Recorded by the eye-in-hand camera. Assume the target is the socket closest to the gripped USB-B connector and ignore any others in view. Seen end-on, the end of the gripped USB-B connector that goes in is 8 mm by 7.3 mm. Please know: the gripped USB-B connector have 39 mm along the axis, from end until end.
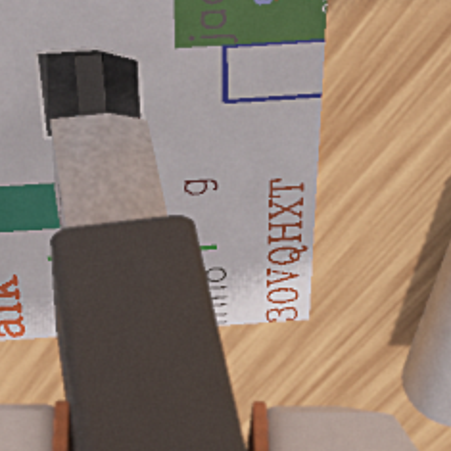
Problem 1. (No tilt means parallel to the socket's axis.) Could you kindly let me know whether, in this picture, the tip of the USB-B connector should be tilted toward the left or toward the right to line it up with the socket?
The tip should be tilted toward the right.

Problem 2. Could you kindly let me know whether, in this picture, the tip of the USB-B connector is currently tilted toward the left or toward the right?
The tip is tilted toward the left.

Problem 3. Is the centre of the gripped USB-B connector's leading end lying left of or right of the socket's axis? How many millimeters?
1 mm right

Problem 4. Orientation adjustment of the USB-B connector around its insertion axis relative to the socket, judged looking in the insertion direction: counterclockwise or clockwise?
counterclockwise

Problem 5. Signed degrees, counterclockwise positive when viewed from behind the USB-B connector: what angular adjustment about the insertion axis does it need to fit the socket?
+2.3

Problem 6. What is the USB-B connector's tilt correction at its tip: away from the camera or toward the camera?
The tip needs 8.5° away from the camera.

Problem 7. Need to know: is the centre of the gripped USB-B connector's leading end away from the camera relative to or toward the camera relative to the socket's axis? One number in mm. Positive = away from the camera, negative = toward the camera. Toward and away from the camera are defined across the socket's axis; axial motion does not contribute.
-1

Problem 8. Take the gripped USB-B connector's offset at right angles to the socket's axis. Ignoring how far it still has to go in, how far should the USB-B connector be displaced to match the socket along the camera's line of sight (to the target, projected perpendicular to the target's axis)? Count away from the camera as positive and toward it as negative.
+1 mm

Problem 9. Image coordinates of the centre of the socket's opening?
(90, 92)

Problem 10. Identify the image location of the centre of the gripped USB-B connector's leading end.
(99, 147)

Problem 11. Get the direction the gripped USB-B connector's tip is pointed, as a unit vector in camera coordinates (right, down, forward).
[-0.16, -0.74, 0.65]

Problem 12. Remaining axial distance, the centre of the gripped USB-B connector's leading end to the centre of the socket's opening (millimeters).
8 mm

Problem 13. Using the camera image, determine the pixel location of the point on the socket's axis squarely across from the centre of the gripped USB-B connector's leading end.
(93, 153)

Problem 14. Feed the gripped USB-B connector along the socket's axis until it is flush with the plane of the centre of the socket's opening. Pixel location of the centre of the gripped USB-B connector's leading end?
(96, 86)
